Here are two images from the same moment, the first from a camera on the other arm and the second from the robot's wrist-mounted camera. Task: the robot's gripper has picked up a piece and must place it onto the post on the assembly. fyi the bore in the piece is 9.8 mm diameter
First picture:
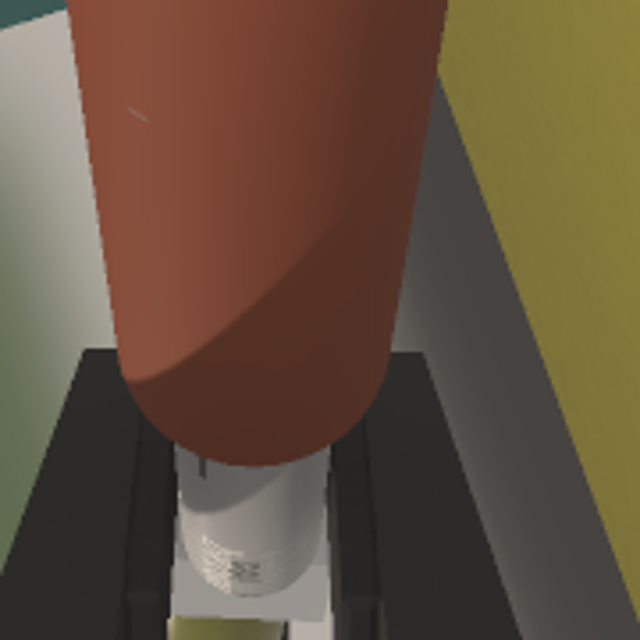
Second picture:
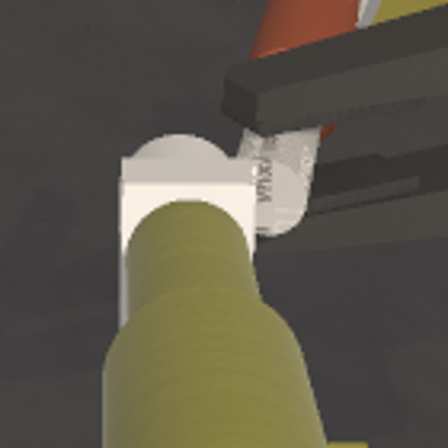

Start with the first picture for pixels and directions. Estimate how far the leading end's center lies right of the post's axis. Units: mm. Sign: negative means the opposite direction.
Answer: -0.5
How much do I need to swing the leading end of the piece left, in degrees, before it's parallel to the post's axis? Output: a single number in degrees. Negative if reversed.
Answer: 5
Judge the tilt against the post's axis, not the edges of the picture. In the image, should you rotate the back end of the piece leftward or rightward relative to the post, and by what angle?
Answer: Rightward, 5°
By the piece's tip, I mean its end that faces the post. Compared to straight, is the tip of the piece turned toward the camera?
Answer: No
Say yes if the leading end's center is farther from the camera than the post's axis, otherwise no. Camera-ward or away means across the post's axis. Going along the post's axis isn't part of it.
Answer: Yes
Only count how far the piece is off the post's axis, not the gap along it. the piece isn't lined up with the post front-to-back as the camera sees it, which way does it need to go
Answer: forward, toward the camera
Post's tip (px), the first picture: (251, 524)
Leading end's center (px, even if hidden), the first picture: (244, 385)
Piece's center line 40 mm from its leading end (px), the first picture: (205, 628)
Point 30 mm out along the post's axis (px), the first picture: (250, 633)
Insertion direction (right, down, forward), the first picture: [0.00, -0.59, -0.81]
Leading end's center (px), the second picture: (178, 191)
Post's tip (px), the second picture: (266, 197)
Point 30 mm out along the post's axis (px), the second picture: (238, 311)
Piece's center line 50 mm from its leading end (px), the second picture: (202, 365)
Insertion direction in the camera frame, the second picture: [0.08, -0.29, 0.95]
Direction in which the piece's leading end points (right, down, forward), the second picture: [-0.10, -0.22, 0.97]
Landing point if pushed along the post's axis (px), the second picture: (180, 187)
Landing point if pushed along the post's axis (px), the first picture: (244, 378)
